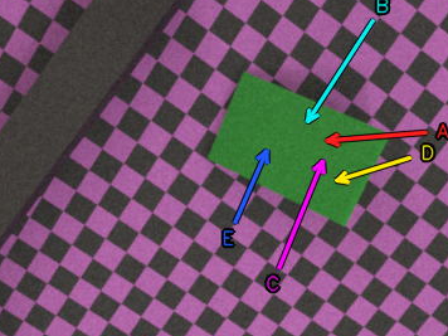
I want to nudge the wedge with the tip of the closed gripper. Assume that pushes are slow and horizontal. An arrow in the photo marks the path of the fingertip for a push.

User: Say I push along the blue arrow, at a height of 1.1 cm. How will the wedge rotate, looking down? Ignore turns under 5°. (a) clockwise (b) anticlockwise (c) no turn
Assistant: a
